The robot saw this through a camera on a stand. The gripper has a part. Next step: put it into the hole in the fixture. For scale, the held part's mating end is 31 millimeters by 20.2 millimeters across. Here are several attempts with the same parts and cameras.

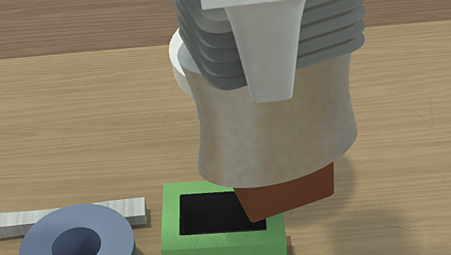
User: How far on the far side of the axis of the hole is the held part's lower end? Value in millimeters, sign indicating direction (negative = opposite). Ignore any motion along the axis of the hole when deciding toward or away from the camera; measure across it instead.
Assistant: -2

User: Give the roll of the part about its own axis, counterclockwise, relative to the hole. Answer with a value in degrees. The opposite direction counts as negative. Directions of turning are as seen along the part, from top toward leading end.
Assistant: 18.1

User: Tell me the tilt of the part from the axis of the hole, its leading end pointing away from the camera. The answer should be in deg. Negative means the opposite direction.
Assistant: 0.6

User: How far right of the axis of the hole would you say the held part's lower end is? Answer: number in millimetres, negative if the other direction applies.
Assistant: 22
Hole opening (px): [222, 211]
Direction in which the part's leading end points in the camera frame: [0.13, 0.70, 0.70]

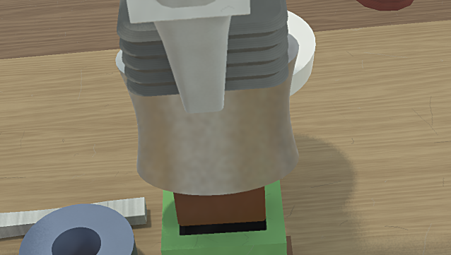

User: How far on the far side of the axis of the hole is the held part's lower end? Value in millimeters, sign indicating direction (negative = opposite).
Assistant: 0

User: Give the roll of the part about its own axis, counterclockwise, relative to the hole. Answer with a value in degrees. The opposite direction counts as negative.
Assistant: 0.0

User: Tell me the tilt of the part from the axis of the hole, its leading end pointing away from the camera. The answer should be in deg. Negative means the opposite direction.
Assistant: 0.0

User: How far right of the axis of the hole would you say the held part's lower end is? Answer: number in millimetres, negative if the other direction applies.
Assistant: 0
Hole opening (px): [222, 211]
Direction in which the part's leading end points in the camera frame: [0.09, 0.71, 0.69]

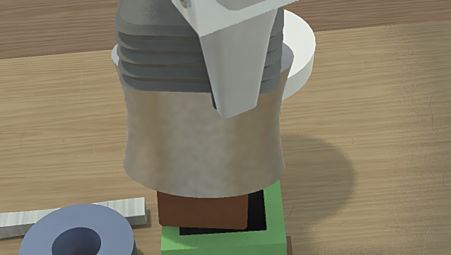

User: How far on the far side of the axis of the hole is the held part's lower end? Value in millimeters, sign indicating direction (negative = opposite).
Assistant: -1

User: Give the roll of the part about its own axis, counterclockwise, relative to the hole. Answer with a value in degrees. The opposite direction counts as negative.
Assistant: -4.2

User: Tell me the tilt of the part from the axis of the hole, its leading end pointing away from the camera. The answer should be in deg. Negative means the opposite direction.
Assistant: -1.3

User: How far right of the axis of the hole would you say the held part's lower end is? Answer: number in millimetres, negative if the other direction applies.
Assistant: -6
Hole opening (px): [222, 211]
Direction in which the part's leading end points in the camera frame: [0.02, 0.74, 0.68]

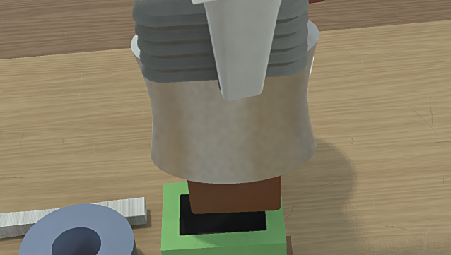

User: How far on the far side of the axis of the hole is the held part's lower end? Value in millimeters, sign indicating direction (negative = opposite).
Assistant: 0

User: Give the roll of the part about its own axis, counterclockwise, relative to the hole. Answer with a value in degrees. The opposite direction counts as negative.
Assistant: -1.7

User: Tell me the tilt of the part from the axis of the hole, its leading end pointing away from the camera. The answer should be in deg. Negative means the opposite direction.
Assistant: 1.2

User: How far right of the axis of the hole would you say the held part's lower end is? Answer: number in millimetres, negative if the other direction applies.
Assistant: 6
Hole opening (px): [222, 211]
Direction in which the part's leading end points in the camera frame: [0.09, 0.70, 0.71]

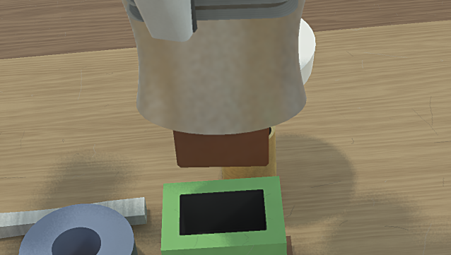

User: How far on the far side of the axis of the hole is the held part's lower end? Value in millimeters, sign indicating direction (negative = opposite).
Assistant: 6

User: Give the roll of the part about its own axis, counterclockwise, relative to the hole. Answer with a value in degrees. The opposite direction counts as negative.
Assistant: -2.9

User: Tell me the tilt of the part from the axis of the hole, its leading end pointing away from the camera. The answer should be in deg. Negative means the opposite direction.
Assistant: 1.9

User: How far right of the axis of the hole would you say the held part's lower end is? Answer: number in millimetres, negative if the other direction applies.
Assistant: 3
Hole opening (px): [222, 211]
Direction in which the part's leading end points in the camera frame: [0.07, 0.69, 0.72]

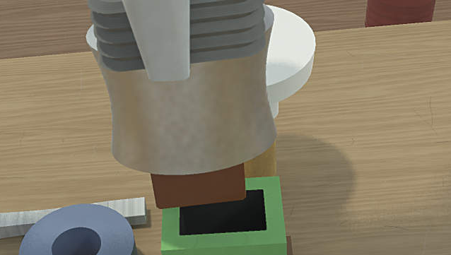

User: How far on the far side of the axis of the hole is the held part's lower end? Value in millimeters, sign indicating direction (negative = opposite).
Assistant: 0

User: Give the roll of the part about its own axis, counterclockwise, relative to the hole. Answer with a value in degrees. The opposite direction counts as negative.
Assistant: 4.1

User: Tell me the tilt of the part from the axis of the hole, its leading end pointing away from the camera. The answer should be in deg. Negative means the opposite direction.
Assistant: 0.0

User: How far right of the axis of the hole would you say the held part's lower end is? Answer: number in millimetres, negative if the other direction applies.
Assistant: -7
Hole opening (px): [222, 211]
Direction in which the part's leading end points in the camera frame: [0.09, 0.71, 0.69]

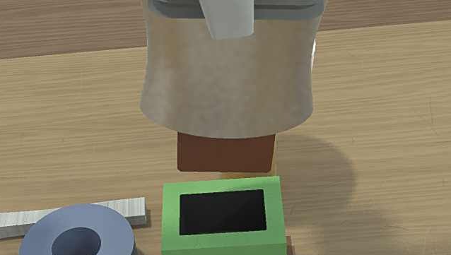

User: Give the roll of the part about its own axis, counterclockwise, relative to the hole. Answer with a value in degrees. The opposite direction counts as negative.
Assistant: -0.3

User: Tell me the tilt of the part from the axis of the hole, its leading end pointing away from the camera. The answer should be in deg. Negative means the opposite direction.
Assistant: 1.3

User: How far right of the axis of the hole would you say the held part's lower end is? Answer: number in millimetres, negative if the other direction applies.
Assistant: 2
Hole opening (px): [222, 211]
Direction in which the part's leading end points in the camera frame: [-0.02, 0.71, 0.71]
